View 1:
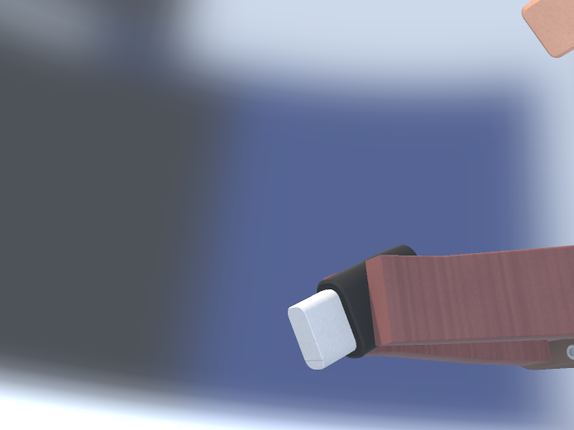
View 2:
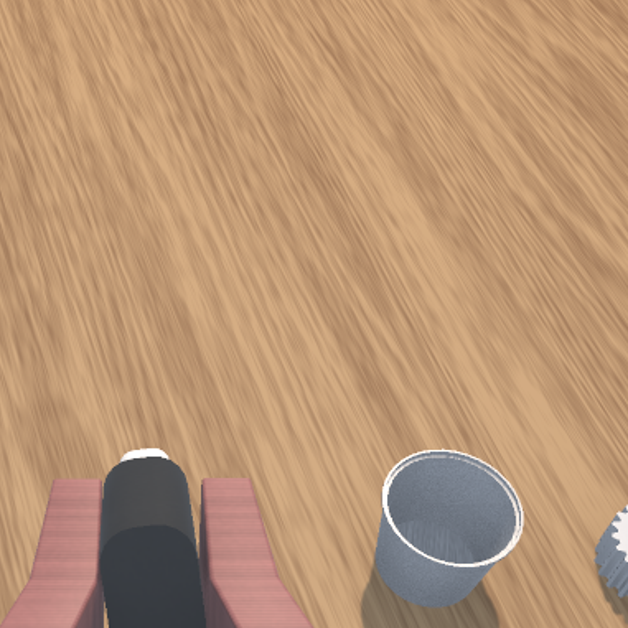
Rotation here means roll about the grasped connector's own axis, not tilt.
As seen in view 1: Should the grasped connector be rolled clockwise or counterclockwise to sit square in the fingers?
Counterclockwise
